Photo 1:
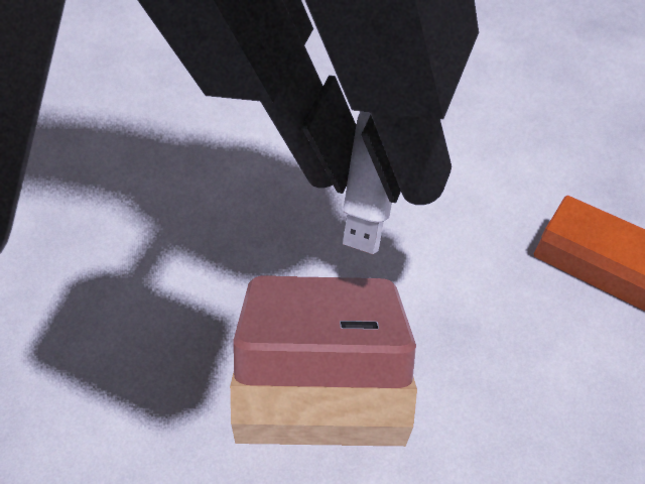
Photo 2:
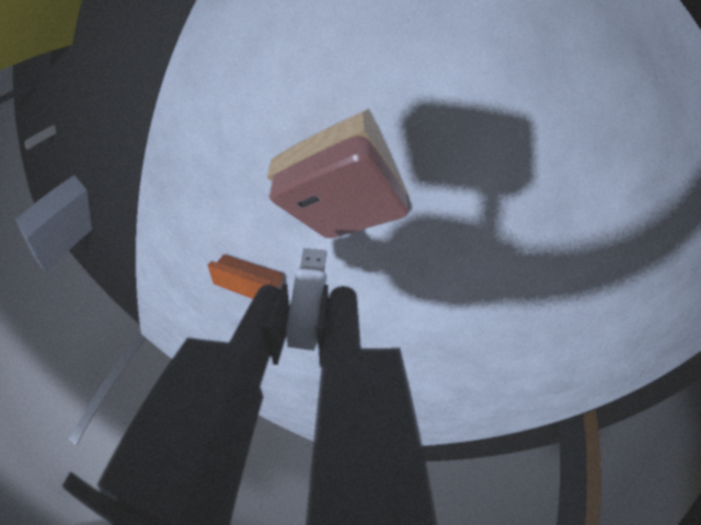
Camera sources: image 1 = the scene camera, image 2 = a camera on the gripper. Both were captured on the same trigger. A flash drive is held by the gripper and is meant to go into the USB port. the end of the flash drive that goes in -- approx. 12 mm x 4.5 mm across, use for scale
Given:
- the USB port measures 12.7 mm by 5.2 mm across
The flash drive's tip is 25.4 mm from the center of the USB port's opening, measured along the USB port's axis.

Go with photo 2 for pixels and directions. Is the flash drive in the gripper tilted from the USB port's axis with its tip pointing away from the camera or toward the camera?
Toward

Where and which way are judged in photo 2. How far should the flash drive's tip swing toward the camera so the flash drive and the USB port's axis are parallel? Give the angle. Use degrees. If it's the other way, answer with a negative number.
-3

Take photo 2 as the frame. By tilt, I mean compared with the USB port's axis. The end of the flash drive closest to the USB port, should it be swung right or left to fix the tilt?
It should be swung left.

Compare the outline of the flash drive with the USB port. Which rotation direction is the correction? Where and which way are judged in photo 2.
Counterclockwise

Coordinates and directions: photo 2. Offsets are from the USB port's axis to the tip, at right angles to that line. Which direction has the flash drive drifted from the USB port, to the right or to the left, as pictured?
It has drifted to the right.

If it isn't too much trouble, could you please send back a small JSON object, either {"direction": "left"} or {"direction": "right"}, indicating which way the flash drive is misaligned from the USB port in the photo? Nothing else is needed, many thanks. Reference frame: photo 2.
{"direction": "right"}

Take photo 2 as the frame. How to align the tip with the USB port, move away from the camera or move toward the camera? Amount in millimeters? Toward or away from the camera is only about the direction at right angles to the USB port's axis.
Toward, 6 mm

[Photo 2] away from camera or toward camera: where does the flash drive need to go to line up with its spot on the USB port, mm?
toward camera, 6 mm

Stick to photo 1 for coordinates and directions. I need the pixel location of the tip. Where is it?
[360, 248]

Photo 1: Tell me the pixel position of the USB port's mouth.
[359, 324]

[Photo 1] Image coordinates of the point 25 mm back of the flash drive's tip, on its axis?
[372, 177]

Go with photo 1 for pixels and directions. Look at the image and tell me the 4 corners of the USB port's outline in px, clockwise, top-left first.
[340, 321], [376, 321], [378, 328], [341, 328]

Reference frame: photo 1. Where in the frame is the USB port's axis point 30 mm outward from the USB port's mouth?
[364, 243]

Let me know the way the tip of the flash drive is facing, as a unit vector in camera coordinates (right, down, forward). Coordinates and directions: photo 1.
[-0.14, 0.93, 0.35]

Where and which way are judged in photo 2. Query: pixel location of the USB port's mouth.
[308, 201]

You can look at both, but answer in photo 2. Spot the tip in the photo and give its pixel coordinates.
[315, 250]

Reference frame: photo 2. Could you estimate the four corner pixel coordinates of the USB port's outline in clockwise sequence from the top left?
[295, 203], [314, 195], [320, 200], [302, 207]

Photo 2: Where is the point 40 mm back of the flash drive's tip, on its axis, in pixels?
[303, 329]

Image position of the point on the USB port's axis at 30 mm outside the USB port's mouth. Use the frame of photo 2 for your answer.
[304, 253]

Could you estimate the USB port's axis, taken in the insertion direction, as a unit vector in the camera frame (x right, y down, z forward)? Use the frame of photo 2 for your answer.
[0.01, -0.92, 0.39]

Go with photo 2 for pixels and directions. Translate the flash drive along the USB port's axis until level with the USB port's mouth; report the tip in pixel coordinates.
[317, 208]

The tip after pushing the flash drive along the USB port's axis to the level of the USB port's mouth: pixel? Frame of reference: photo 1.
[356, 314]
